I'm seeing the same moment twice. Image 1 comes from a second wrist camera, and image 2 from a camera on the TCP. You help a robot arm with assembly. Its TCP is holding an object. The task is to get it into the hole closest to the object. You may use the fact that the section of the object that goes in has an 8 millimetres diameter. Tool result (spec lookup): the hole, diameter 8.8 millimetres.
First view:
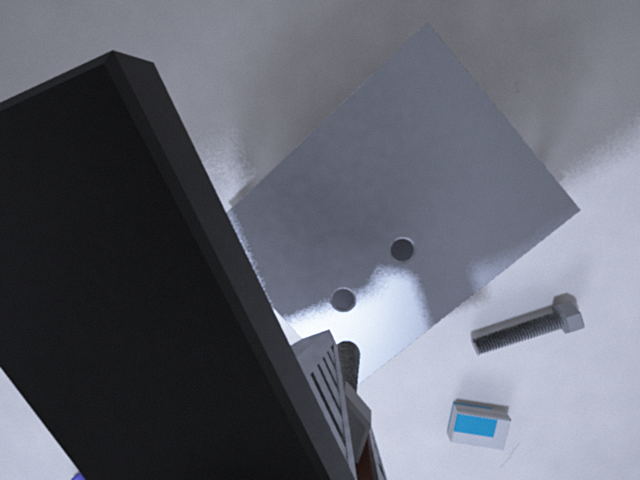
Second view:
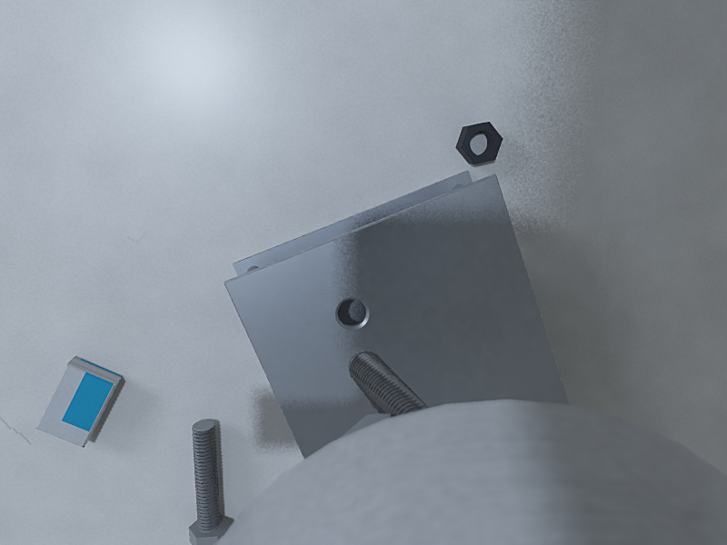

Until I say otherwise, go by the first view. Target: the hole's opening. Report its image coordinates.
(343, 300)

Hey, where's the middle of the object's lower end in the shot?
(346, 353)

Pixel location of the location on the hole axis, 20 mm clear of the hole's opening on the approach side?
(343, 319)

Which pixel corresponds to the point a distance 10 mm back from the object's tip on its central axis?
(344, 364)

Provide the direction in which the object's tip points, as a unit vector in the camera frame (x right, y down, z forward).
[0.13, -0.02, 0.99]

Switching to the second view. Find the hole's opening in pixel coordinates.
(352, 313)

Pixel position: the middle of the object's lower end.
(363, 365)

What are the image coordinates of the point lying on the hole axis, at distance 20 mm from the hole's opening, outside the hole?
(360, 334)

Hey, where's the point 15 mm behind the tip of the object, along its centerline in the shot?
(385, 390)

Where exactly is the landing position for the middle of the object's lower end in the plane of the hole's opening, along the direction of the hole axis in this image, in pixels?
(346, 315)

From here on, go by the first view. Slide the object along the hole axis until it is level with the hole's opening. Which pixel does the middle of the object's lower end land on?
(345, 303)

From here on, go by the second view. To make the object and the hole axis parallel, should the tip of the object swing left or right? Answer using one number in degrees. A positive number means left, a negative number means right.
-10

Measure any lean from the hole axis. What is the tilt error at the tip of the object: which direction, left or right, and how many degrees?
Left, 10°

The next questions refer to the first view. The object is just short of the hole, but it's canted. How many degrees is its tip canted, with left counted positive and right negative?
-4°

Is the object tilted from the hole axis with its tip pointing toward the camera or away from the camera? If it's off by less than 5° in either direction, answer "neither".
away
